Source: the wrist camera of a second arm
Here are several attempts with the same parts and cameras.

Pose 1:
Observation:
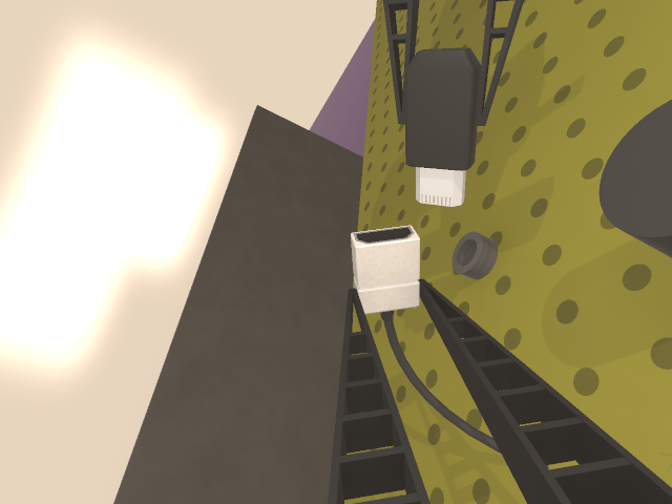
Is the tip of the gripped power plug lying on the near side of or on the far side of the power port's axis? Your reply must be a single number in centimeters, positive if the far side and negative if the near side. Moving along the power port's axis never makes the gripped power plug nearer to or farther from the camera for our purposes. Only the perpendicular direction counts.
2.88
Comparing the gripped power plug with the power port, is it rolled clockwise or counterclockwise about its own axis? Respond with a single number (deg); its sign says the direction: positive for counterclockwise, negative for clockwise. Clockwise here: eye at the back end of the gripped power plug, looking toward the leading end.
-36
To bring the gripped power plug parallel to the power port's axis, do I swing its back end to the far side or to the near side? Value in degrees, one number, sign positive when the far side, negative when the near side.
0

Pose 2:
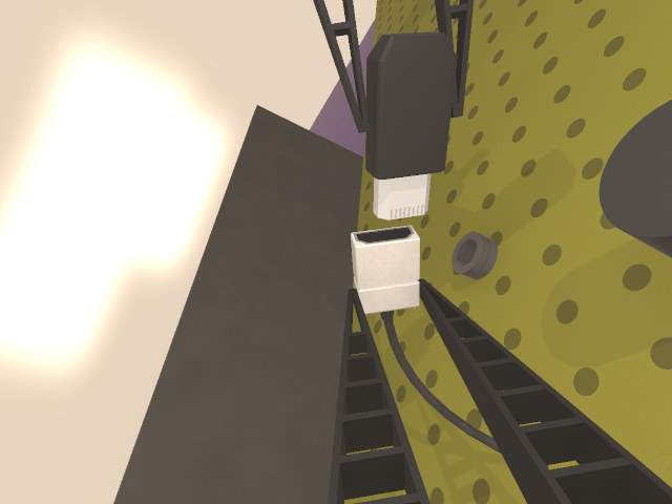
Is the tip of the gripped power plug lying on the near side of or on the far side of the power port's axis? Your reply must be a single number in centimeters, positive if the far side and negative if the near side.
0.17
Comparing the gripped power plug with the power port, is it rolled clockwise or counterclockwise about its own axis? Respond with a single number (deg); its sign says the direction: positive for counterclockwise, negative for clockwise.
9
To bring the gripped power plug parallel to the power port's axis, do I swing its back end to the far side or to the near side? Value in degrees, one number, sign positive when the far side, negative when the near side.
1

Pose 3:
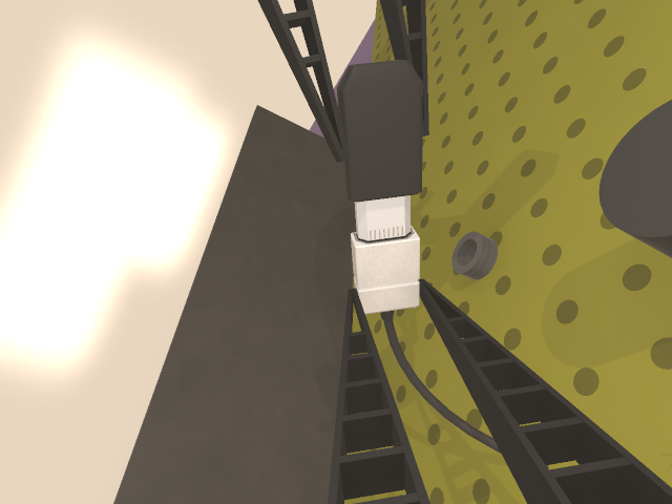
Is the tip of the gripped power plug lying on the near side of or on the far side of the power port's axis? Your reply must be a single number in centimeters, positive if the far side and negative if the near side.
0.00
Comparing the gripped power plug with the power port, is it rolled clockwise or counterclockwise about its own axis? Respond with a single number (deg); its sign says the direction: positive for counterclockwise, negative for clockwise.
0
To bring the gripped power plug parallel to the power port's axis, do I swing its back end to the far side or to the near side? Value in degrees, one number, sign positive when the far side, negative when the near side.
-1

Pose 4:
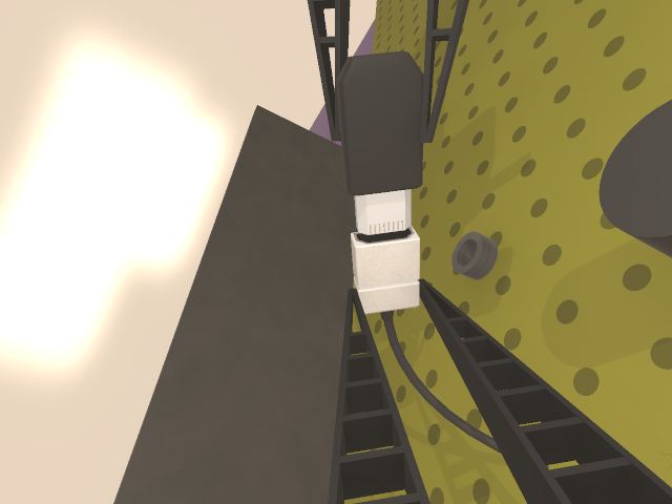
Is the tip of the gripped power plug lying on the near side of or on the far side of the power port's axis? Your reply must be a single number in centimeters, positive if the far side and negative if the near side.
-0.02
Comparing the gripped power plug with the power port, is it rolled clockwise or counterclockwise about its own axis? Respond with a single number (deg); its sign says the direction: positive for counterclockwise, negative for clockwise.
0
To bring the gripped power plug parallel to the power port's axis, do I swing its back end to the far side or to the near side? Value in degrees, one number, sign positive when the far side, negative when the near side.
0
